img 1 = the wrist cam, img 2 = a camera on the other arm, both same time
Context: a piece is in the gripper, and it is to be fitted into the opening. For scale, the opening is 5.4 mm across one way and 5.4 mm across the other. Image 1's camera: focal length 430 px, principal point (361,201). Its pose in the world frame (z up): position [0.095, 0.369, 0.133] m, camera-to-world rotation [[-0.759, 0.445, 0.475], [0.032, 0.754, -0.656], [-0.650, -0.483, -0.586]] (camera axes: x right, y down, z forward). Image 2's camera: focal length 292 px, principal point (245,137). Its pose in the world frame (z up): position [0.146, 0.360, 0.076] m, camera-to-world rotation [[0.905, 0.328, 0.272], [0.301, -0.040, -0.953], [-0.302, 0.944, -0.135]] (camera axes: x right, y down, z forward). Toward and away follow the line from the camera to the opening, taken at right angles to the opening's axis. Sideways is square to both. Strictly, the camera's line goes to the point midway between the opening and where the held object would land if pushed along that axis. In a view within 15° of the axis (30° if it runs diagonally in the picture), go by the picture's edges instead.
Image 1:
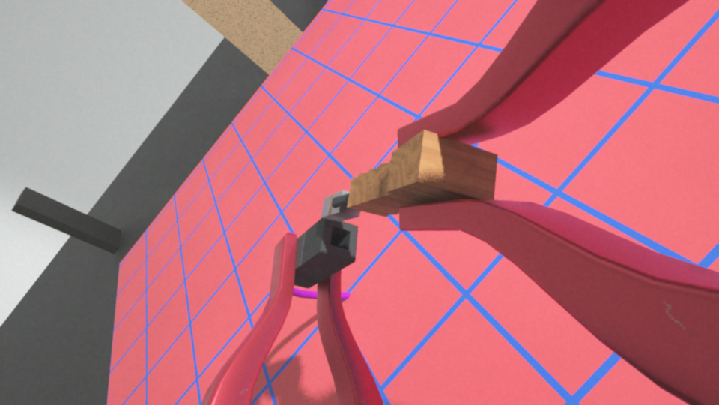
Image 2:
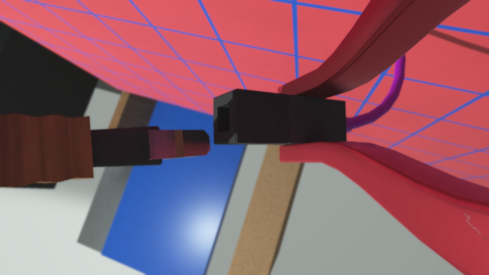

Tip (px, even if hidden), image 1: (328,211)
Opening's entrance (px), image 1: (340,238)
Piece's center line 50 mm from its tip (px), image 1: (441,173)
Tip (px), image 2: (205,143)
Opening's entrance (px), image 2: (223,118)
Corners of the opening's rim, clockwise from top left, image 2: (217,107), (229,103), (229,130), (217,132)
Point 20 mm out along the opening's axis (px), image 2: (115,112)
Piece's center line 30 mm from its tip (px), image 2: (38,150)
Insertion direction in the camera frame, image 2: [0.86, 0.02, 0.51]
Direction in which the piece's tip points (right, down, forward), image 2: [0.67, -0.02, 0.74]
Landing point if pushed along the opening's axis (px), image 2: (211,143)
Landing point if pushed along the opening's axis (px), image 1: (326,213)

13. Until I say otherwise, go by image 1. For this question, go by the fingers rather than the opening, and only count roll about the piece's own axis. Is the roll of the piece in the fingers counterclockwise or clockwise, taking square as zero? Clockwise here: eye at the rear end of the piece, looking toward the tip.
Clockwise

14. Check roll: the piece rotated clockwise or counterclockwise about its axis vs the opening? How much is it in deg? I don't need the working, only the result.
Counterclockwise, 4°

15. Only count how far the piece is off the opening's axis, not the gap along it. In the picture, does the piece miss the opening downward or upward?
It misses upward in the picture.

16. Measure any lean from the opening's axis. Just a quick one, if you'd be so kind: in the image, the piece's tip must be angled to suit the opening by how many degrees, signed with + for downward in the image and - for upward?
+9°

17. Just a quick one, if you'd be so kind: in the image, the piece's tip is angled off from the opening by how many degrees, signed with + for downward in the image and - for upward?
-9°

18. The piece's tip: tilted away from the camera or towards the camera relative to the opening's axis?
Away

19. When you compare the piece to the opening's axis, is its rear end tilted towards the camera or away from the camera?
Towards
